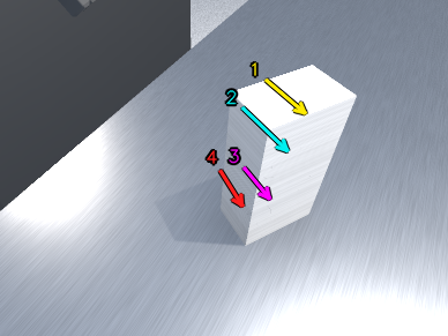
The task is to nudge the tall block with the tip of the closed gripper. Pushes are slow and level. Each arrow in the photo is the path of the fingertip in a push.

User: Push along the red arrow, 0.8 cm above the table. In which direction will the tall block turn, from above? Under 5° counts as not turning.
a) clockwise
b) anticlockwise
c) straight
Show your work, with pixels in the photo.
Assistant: The push goes from (220, 171) to (242, 205).
In the photo, it goes mostly down.
The center of mass is at (276, 162). Projected to the push's height, it's at (265, 205).
The push's line passes left of the center of mass.
Pushing down, left of the center of mass, turns it counterclockwise.
Answer: b
